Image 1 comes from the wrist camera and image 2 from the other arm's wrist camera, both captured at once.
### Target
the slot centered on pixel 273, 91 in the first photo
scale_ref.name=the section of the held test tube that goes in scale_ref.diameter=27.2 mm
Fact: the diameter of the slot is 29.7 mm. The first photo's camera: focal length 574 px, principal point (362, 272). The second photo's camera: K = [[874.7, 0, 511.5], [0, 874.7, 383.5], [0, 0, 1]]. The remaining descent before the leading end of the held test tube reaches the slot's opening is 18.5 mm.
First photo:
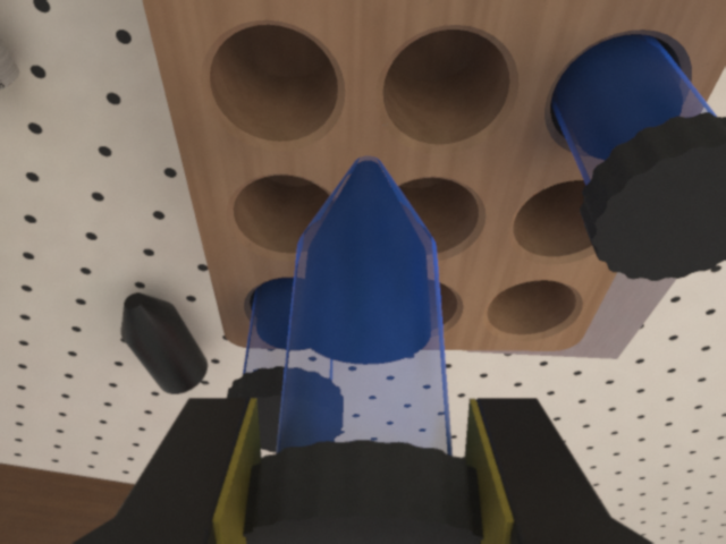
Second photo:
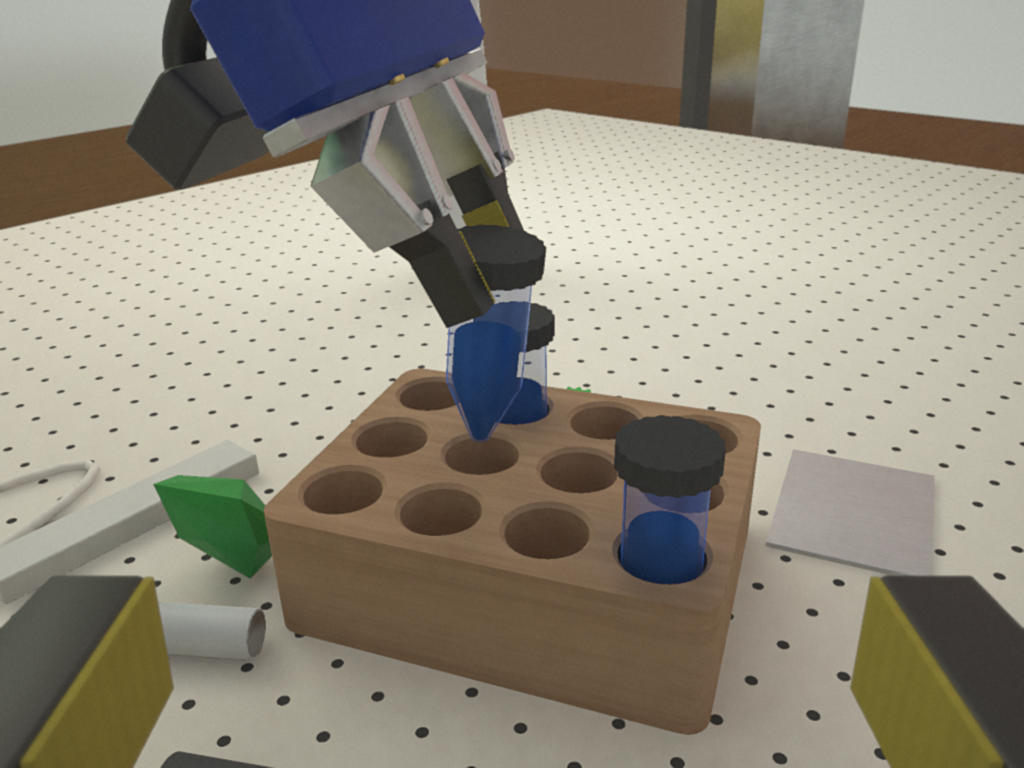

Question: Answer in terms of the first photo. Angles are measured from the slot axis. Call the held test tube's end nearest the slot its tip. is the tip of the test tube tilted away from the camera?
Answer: no

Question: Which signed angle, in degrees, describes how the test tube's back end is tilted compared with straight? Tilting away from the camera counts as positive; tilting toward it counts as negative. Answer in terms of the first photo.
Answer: +7°

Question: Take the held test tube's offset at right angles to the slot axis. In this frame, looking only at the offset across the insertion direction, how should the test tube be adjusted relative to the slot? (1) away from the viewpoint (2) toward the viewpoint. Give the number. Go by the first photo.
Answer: 2

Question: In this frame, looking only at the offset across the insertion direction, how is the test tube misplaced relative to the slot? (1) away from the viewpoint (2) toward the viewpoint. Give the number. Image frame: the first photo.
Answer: 1

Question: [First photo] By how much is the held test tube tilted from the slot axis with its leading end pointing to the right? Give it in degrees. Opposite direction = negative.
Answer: 1

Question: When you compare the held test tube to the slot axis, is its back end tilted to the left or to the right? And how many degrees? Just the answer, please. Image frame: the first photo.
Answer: left, 1 degree
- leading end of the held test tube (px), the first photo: (367, 167)
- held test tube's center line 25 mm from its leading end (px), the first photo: (366, 257)
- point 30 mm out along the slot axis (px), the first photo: (259, 171)
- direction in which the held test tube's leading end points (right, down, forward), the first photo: [0.01, -0.81, 0.59]
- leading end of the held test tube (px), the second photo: (479, 437)
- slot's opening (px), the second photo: (440, 507)
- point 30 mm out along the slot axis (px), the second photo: (435, 436)
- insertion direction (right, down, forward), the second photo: [0.02, 0.89, 0.46]
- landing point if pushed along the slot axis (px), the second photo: (481, 479)
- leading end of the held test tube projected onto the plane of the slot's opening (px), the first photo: (366, 120)
